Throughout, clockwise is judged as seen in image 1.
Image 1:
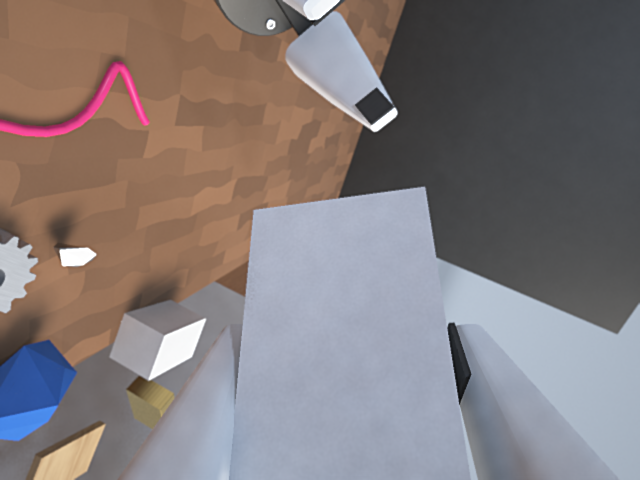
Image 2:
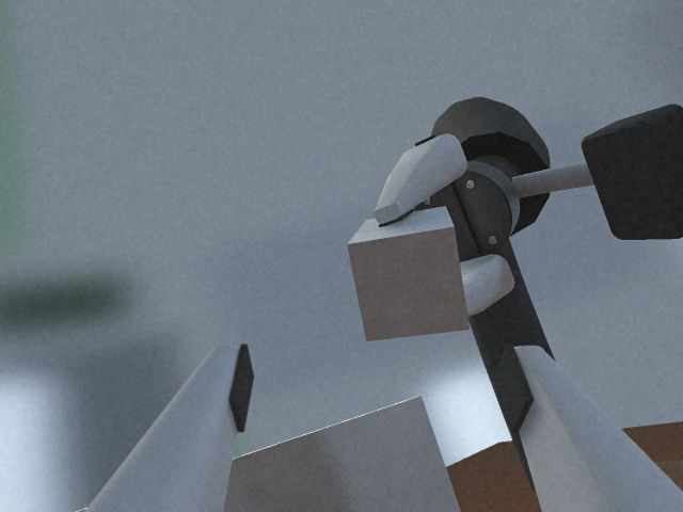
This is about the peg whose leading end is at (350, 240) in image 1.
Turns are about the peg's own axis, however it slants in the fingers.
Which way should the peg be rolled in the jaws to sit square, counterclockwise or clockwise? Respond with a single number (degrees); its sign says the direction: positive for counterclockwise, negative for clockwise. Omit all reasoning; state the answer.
-13
